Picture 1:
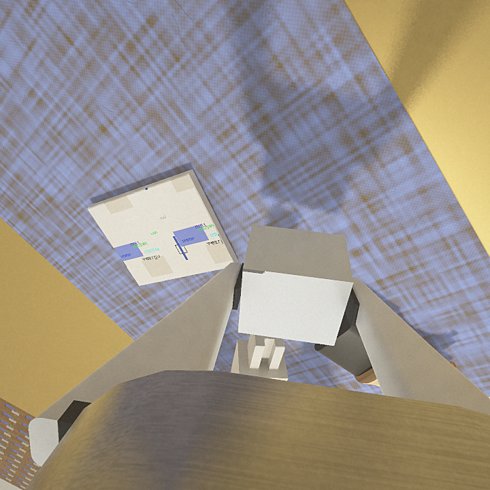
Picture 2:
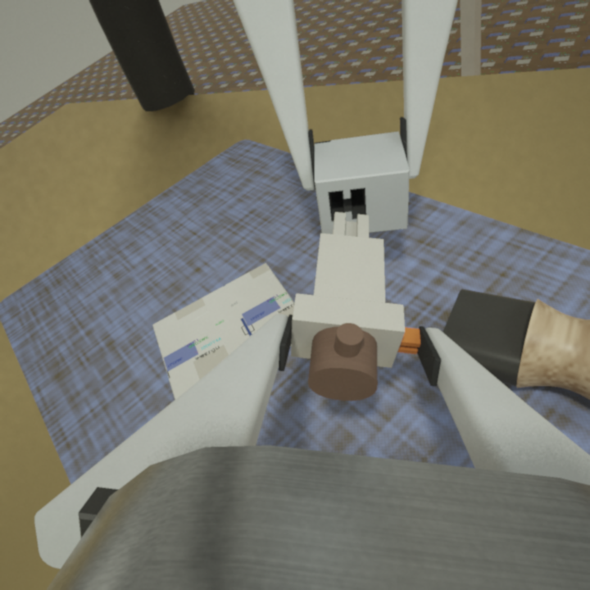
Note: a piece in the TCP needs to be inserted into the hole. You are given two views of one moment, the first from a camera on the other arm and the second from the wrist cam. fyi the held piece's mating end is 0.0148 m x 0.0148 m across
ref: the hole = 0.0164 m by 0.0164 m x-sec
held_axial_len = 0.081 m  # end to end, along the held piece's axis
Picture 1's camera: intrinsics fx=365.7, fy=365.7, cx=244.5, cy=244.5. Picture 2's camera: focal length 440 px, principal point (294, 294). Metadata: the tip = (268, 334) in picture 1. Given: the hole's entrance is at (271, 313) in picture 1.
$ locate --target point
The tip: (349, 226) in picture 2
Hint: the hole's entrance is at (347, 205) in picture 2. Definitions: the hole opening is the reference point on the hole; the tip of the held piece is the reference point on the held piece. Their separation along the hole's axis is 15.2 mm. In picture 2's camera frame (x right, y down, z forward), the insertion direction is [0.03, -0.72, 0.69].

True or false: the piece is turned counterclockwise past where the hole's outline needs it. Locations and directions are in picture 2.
False
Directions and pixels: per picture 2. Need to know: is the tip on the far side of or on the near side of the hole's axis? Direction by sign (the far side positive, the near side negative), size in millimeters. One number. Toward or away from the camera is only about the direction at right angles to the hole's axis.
1
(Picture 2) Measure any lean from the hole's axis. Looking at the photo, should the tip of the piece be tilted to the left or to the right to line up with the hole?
To the left.
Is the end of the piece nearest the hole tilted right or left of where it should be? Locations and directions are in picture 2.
right
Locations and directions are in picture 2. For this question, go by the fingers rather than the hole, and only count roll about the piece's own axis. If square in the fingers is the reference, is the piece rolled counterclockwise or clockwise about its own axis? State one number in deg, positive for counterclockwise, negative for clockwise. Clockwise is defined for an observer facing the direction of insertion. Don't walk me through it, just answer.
-2
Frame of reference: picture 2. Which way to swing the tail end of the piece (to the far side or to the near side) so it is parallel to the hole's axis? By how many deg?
Near side, 2°
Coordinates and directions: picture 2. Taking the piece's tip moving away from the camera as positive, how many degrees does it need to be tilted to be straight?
2°
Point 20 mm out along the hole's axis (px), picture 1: (267, 341)
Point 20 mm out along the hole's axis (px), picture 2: (350, 231)
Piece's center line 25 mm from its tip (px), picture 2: (348, 265)
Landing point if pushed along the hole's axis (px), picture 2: (348, 206)
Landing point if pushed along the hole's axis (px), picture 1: (271, 312)
